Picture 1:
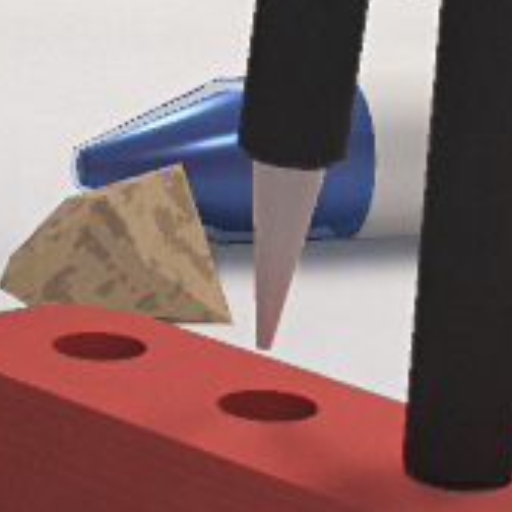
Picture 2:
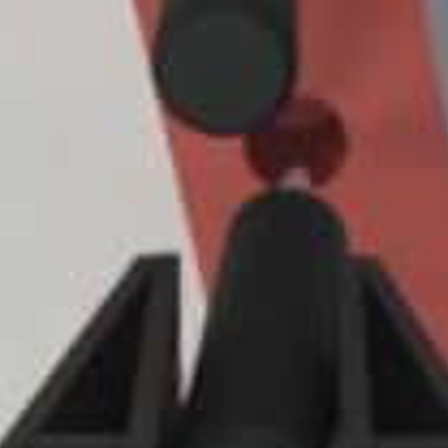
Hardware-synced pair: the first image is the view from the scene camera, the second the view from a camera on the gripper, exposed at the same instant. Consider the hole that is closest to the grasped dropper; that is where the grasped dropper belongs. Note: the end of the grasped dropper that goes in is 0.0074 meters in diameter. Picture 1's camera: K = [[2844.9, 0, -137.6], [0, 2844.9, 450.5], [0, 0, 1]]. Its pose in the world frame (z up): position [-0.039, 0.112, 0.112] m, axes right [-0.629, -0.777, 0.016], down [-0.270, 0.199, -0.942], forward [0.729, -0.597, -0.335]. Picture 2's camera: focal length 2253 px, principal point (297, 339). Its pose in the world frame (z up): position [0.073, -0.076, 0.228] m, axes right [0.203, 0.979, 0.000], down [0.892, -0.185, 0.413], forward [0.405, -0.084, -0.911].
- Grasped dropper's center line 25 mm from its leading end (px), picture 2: (283, 263)
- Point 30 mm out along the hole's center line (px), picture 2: (295, 263)
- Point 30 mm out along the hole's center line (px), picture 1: (287, 112)
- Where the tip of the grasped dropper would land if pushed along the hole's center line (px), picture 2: (298, 153)
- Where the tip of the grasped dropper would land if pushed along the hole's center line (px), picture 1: (259, 403)
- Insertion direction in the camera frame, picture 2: [0.00, -0.41, 0.91]
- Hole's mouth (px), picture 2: (295, 144)
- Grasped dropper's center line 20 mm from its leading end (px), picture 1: (290, 154)
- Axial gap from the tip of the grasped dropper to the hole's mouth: 5.9 mm

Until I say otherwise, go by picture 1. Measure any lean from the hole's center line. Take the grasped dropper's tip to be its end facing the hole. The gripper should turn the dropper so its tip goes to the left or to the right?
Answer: So the tip goes to the right.

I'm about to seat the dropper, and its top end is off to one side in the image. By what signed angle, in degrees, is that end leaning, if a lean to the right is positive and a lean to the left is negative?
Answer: 4°
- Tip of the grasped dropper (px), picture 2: (298, 174)
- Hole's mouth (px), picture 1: (267, 405)
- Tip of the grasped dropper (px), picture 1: (263, 348)

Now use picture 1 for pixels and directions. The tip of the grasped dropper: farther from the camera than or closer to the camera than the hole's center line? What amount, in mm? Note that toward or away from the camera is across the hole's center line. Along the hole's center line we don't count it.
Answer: 0.6 mm farther
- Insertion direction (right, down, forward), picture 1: [-0.02, 0.94, 0.34]
